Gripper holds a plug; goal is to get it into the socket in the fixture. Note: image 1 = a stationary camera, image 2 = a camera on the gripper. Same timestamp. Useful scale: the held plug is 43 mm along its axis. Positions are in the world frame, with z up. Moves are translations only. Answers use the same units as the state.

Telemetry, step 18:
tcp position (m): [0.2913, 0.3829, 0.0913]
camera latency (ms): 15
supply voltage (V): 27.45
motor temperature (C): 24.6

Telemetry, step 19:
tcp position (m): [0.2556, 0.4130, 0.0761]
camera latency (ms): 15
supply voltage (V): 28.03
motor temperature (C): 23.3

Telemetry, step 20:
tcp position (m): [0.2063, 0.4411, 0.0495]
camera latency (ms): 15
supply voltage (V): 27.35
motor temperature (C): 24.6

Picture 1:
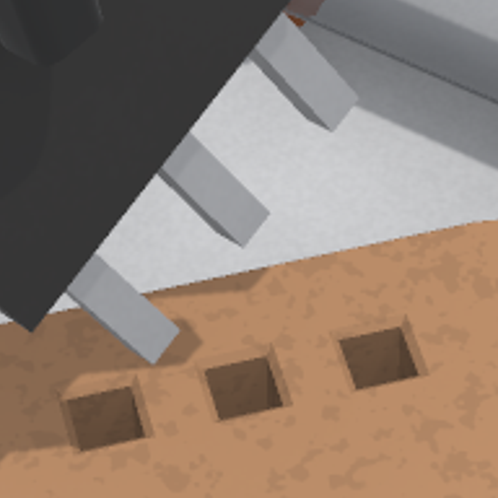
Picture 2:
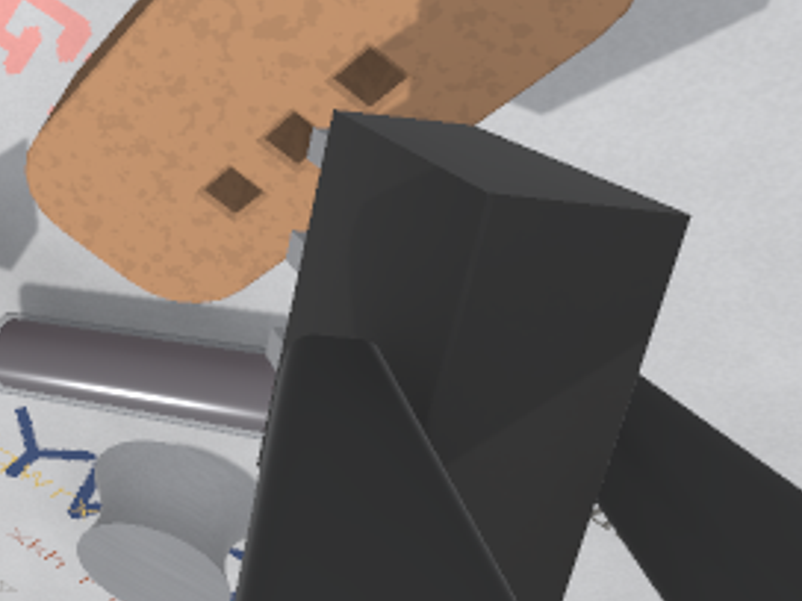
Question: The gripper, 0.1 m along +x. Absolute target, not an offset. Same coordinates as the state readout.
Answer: [0.3063, 0.4411, 0.0495]

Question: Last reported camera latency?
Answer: 15 ms
